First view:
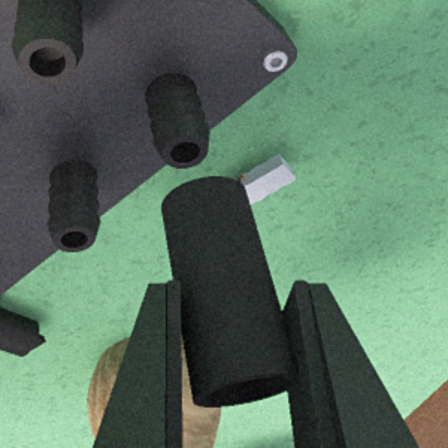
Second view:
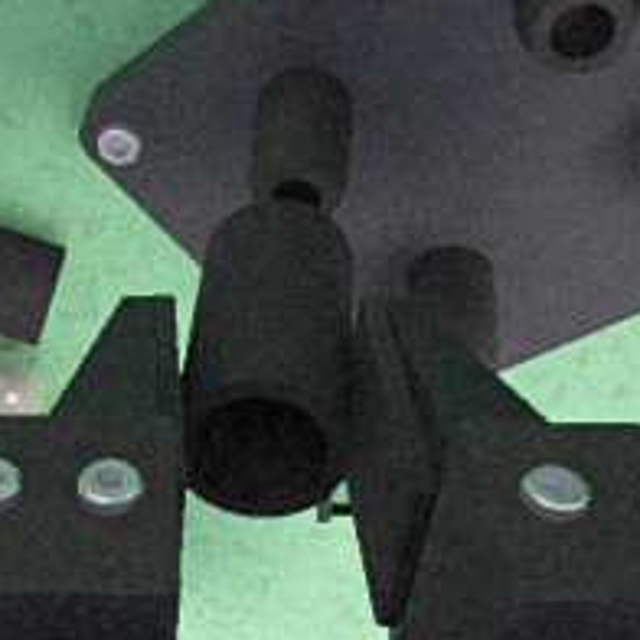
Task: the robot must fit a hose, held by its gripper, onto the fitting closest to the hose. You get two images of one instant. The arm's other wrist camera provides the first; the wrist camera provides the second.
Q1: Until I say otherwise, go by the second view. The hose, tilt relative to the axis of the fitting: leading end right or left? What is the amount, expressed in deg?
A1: 0°
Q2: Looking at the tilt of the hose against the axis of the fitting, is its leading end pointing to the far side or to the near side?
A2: far side
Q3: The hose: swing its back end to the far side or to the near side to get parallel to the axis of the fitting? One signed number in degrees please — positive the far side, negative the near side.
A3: 9
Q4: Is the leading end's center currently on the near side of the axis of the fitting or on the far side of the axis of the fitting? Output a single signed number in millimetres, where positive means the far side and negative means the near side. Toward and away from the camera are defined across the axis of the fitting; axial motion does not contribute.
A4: -1
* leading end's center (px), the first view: [203, 200]
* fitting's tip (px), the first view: [185, 152]
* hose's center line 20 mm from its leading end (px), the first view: [227, 304]
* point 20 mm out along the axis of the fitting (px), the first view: [204, 231]
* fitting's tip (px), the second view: [295, 200]
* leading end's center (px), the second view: [277, 264]
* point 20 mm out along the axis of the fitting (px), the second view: [285, 313]
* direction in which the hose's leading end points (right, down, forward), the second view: [0.17, -0.64, 0.75]
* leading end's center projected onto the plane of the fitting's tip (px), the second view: [284, 196]
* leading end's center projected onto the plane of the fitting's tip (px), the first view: [191, 153]
